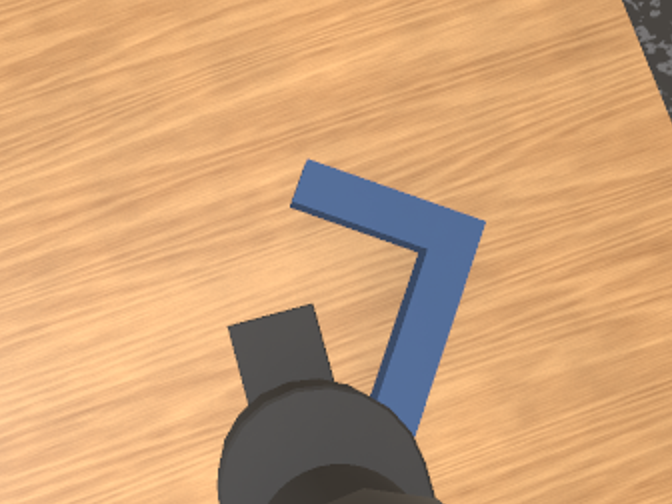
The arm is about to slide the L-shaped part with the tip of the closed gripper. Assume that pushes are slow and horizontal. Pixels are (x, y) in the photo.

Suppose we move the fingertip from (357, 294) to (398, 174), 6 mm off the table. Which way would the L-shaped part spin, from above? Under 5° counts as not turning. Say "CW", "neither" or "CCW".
CW

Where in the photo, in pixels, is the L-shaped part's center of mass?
(399, 281)

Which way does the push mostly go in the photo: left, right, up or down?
up
